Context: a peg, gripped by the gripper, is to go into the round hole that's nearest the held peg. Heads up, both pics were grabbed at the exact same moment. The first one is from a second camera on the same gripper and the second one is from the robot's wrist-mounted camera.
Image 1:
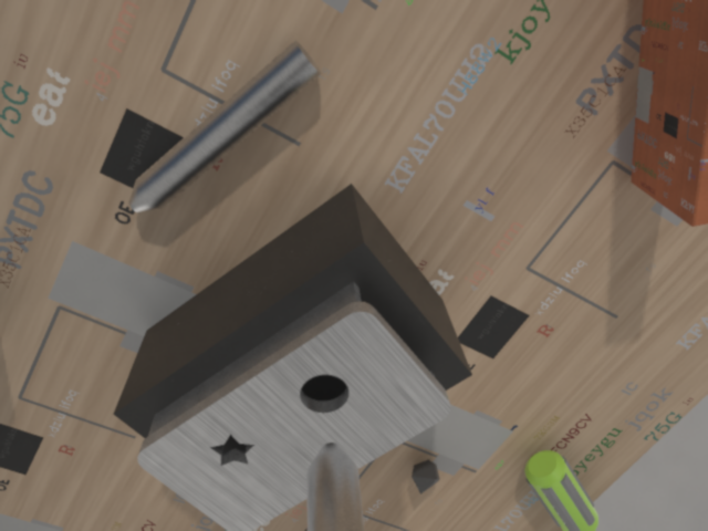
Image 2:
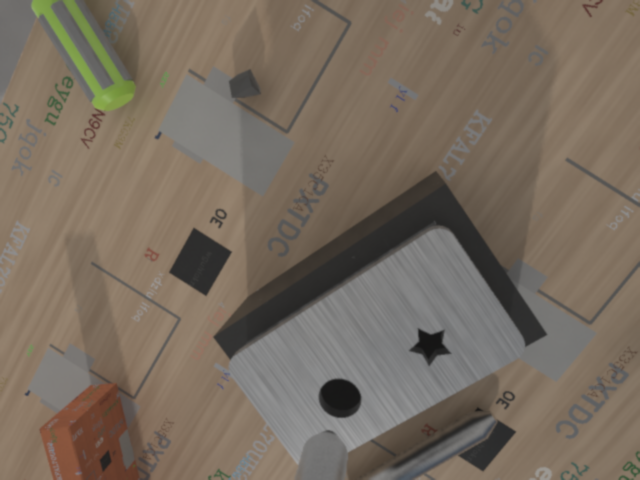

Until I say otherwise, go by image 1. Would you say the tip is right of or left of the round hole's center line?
Right

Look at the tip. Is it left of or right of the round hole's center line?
Right

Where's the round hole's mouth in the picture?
[324, 394]

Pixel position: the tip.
[331, 450]

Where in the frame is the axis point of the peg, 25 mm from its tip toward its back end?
[335, 526]

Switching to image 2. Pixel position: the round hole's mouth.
[339, 398]

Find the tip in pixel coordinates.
[328, 438]

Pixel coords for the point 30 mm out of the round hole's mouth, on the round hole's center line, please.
[329, 446]

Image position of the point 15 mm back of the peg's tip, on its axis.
[322, 467]

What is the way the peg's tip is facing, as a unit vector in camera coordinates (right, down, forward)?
[0.14, -0.21, 0.97]

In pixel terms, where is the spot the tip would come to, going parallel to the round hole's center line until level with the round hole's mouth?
[337, 399]

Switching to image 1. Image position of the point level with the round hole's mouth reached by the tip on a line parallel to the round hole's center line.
[327, 392]
